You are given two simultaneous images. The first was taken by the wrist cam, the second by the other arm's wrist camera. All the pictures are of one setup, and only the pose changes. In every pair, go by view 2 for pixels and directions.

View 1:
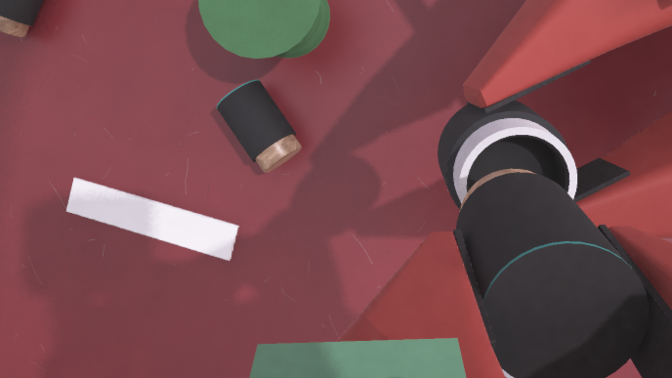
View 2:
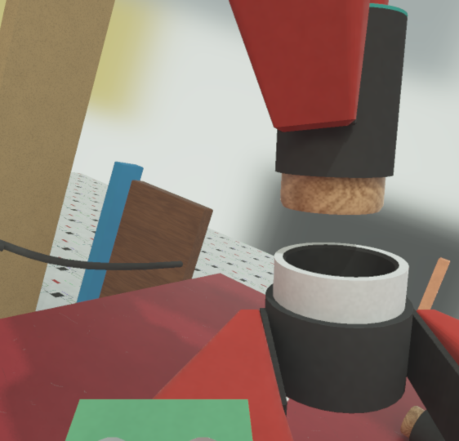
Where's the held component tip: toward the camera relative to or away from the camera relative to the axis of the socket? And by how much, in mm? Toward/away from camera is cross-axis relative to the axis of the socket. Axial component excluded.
4 mm away

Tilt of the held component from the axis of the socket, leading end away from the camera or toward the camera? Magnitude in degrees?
2° toward
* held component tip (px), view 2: x=330, y=206
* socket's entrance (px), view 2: x=339, y=259

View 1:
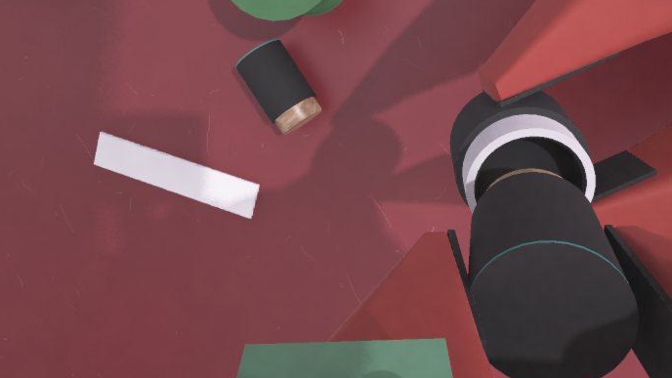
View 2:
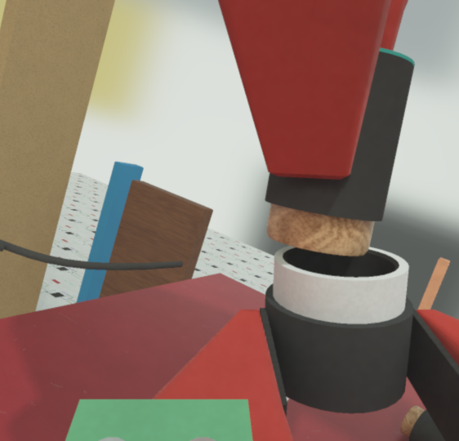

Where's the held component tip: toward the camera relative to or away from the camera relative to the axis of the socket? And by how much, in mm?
1 mm away

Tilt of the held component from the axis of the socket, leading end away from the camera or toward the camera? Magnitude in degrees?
6° toward
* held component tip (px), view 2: x=315, y=243
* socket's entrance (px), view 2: x=339, y=259

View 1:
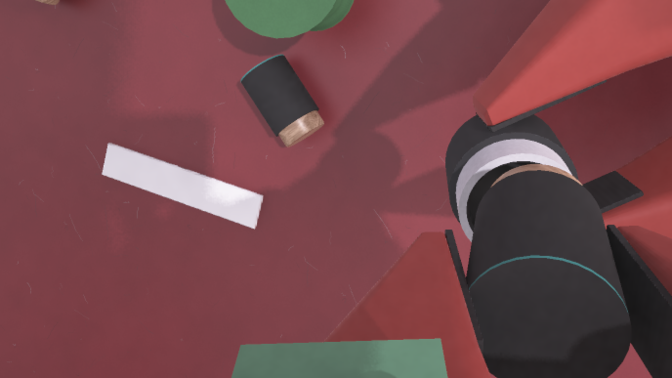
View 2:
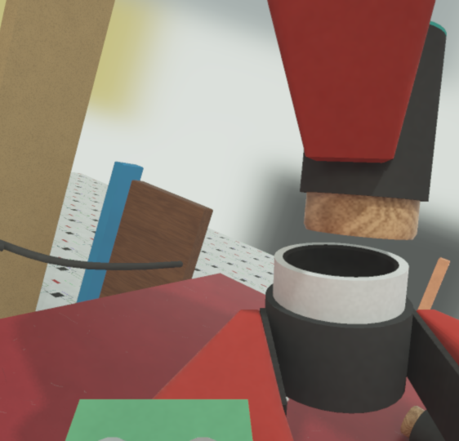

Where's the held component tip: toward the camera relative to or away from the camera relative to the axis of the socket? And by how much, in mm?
2 mm toward

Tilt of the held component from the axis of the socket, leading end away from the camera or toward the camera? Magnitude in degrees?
10° toward
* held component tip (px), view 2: x=357, y=233
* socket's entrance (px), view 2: x=339, y=259

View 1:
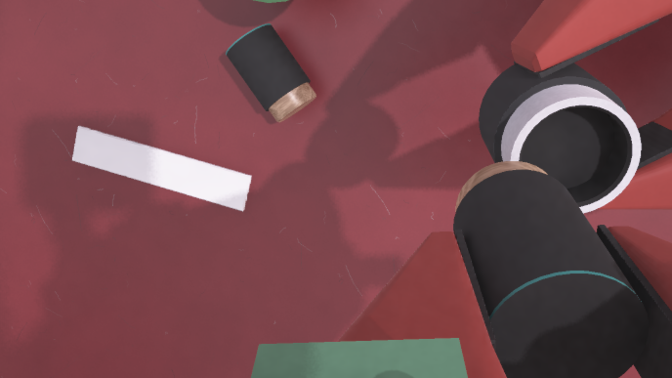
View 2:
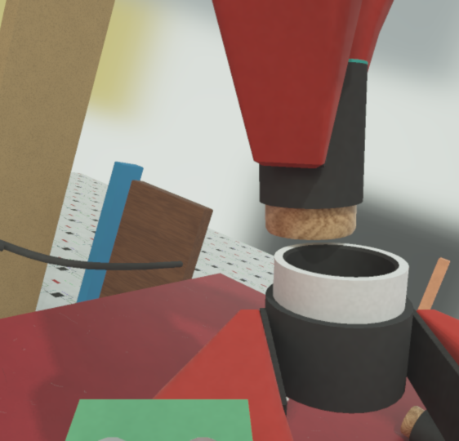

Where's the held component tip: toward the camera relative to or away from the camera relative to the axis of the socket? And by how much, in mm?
14 mm away

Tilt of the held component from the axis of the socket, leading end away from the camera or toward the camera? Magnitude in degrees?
0°
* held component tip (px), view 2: x=309, y=230
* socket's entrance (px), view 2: x=339, y=259
